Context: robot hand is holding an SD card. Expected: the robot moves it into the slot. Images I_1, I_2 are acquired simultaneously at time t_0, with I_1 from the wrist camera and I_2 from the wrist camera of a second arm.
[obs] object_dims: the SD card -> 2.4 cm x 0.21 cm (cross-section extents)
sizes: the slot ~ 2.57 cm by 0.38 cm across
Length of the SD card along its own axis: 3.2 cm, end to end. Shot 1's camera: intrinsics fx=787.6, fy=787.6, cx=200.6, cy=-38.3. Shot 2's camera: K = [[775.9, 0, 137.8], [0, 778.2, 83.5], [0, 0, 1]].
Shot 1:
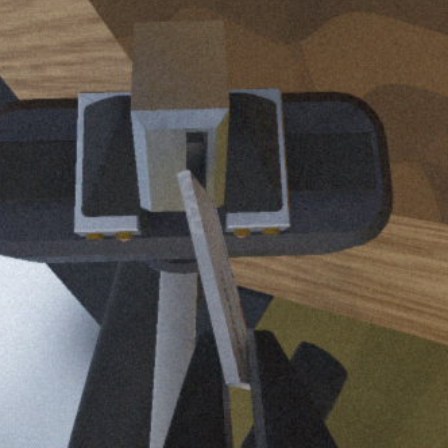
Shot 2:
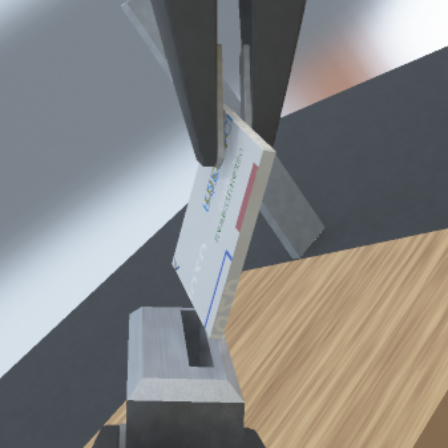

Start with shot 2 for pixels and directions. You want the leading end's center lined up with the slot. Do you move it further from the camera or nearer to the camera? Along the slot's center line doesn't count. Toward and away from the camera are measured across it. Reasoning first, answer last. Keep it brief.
Shot 2: leading end at (194, 299), slot at (195, 335)
Shot 1: leading end at (197, 188), slot at (196, 168)
Let g be the gap along the axis, d the offset away from shot 2's camera, and s the offset to the right in shot 2
s ≈ -0.3 mm
In shot 2 it looks 6.0 mm out along the axis: 0.94 g + 0.35 d = 6.0
In shot 1 it looks 3.5 mm out along the axis: 0.88 g - 0.47 d + 0.05 s = 3.5
Solving: g = 5.4 mm, d = 2.6 mm
Answer: Nearer
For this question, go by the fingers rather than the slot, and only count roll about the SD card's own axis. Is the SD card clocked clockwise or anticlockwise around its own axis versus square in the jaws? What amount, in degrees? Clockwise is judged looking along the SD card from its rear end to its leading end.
Anticlockwise, 12°
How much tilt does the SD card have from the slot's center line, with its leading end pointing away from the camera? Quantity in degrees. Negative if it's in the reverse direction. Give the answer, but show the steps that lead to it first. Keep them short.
If it were straight, the SD card would be seen about 72° from end-on
It's seen about 63° from end-on
Its rear end leans 72 - 63 = 9° nearer to the camera, so its leading end points further from the camera
Answer: 9
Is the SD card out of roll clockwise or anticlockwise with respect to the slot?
Anticlockwise
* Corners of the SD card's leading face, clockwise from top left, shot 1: (176, 172), (188, 168), (214, 202), (204, 205)
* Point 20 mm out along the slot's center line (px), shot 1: (200, 276)
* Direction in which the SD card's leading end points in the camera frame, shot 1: [-0.24, -0.82, 0.52]
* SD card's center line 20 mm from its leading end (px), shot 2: (224, 192)
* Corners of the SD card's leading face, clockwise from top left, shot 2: (171, 264), (182, 265), (221, 340), (209, 339)
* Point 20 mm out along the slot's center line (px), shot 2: (198, 218)
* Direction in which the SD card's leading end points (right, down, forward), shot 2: [-0.23, 0.95, 0.22]
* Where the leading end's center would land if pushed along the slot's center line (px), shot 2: (193, 330)
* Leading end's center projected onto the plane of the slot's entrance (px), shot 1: (196, 161)
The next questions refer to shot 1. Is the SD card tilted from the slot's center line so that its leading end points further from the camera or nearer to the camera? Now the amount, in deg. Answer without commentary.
Nearer, 11°
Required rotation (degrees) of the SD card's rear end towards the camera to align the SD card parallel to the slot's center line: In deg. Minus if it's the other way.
11
